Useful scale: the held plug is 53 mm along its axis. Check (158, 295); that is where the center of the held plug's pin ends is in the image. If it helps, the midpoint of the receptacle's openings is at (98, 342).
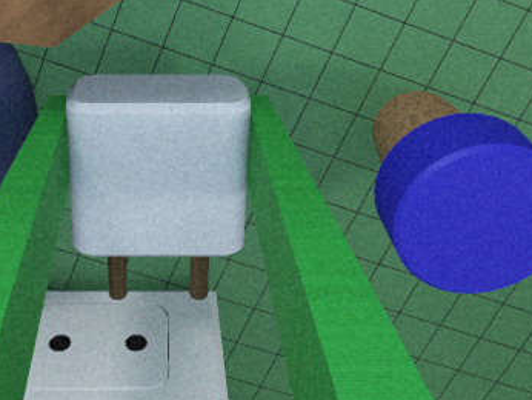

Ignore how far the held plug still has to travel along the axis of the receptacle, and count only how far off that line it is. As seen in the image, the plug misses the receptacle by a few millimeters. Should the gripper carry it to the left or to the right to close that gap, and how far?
To the left, 14.9 mm
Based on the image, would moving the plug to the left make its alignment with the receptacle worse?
No
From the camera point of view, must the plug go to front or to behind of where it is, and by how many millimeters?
To behind, 3.9 mm
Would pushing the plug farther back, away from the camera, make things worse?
No
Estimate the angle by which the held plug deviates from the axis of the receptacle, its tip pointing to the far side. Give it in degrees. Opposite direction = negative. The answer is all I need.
0
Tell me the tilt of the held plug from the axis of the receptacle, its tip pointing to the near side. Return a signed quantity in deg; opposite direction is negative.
0
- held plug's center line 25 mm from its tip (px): (158, 204)
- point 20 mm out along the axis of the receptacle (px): (95, 277)
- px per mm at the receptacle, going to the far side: 3.1
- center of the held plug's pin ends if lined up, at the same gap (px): (95, 286)
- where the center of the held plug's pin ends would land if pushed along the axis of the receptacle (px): (158, 351)
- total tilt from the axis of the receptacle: 1°
